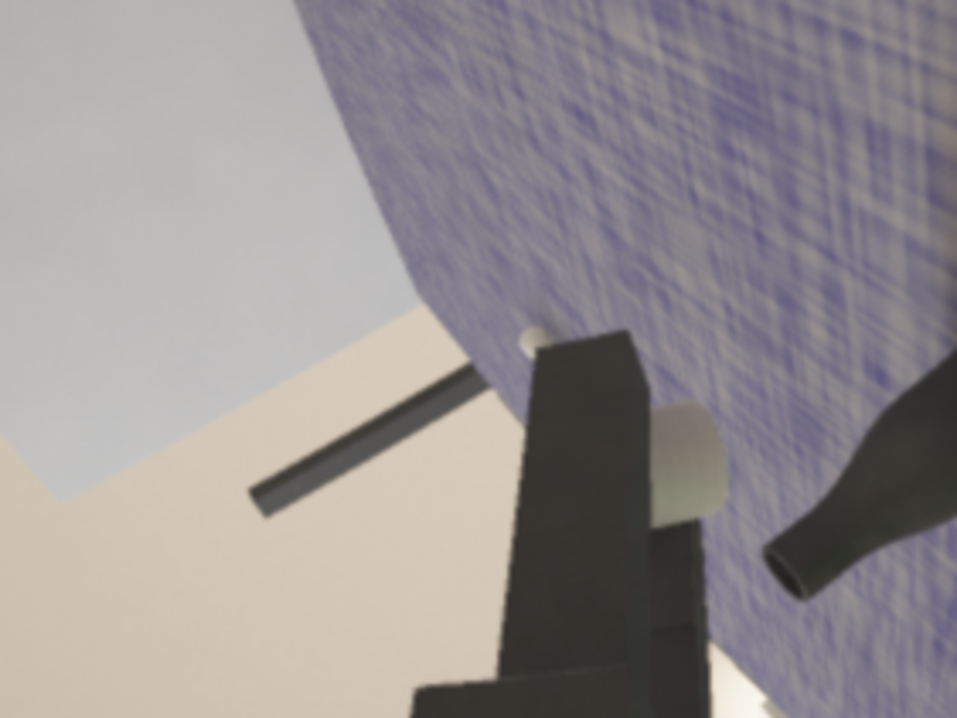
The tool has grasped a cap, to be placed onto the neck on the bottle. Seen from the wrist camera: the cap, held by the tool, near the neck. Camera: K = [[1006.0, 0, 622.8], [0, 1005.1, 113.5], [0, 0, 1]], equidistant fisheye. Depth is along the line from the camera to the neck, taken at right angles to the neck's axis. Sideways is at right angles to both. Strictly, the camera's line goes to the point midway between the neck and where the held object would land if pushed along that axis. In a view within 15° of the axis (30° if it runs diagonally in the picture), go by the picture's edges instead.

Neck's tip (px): (783, 575)
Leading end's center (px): (702, 456)
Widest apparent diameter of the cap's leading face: 116 px
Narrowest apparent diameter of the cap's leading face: 45 px
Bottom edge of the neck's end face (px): (805, 603)
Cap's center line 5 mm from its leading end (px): (674, 462)
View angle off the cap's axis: 67.8°
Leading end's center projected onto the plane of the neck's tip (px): (735, 432)
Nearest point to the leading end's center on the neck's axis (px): (754, 596)

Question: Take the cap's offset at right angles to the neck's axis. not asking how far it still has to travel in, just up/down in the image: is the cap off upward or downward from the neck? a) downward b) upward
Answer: b

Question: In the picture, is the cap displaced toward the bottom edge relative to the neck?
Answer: No

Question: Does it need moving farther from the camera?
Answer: Yes.

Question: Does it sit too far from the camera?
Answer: No.
